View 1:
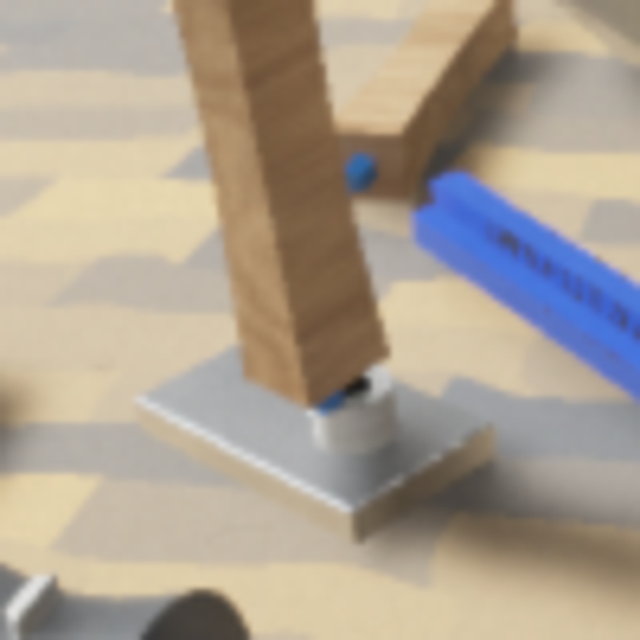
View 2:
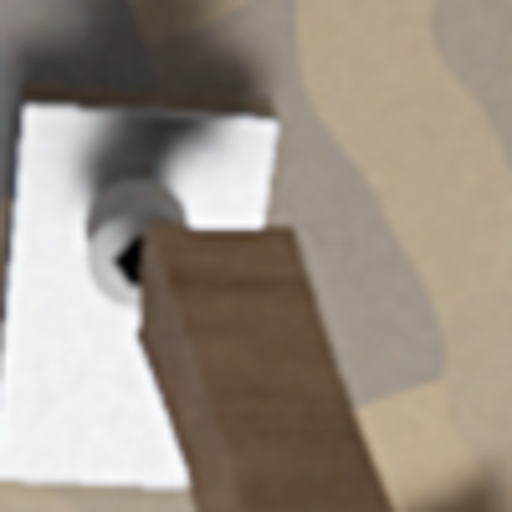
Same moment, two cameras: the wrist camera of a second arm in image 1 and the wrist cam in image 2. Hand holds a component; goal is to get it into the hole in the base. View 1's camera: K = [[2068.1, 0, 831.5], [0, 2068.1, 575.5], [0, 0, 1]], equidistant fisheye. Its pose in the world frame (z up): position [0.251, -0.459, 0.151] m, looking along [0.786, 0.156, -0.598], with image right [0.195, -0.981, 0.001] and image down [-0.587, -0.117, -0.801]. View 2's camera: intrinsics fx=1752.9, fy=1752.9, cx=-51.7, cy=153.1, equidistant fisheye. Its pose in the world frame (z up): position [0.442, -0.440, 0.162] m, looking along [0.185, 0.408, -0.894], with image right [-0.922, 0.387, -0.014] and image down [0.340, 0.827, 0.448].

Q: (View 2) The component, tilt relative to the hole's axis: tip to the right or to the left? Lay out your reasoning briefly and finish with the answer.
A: Tip at (202, 251)
30 mm back along its center line: (263, 428)
If it were straight, that would be at (241, 427)
The difference has a component of 21.6 px to the right
At about 11.85 px/mm, that's 21.6 / 11.85 = 1.8 mm
Its back end leans asin(1.8 / 30) = 3° that way, so its tip points to the left
So: Left
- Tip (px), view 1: (326, 406)
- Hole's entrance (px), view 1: (350, 385)
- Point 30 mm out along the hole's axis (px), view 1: (321, 178)
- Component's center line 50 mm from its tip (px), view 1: (254, 54)
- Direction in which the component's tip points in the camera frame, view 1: [0.04, 0.77, 0.64]
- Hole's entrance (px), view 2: (142, 262)
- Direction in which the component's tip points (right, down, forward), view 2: [-0.05, -0.45, 0.89]
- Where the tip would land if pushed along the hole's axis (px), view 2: (201, 249)
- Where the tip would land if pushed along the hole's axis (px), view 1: (326, 408)
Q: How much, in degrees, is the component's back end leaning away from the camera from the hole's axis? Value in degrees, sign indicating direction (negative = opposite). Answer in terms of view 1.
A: -2
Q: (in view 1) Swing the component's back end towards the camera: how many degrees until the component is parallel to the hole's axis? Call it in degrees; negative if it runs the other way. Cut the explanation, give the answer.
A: -2
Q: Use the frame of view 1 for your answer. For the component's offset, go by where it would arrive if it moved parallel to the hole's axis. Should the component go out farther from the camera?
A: Yes
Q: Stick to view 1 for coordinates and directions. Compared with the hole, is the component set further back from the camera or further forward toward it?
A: Further forward
